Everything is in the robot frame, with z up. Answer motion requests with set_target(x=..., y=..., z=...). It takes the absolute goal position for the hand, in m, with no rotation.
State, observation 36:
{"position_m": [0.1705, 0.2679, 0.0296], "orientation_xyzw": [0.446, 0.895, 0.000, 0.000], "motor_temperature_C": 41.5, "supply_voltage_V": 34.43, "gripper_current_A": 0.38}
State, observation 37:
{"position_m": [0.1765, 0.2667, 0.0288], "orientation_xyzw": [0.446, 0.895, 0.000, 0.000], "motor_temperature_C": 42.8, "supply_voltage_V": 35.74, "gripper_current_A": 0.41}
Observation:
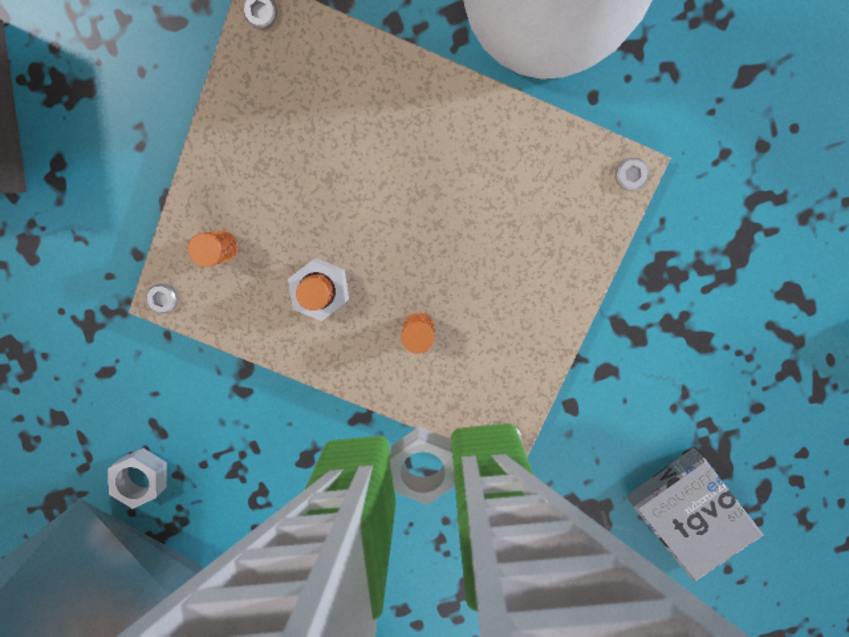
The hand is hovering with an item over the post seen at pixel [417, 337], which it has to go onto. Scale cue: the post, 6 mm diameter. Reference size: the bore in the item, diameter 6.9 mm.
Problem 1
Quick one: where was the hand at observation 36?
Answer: [0.1705, 0.2679, 0.0296]

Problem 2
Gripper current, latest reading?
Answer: 0.41 A

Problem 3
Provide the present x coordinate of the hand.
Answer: 0.1765
